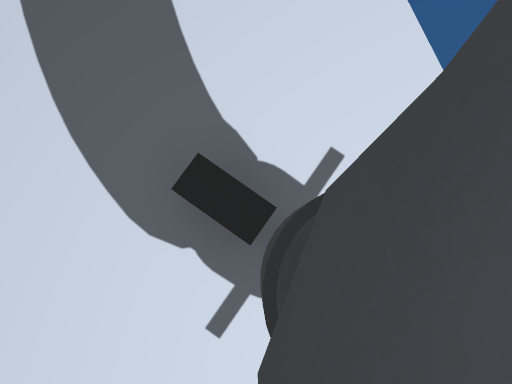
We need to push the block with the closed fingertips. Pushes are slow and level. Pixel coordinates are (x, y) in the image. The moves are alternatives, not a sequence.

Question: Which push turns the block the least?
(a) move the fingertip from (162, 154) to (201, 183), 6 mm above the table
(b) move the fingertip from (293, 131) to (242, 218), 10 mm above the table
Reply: (a)

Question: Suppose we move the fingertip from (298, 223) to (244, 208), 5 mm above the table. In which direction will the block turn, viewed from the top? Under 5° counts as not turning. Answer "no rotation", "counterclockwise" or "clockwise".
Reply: no rotation

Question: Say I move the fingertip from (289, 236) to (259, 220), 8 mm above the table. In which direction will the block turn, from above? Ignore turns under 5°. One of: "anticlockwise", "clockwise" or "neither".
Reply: neither

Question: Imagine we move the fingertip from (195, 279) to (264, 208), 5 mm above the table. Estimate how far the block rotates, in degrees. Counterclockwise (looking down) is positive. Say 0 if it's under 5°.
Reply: 56
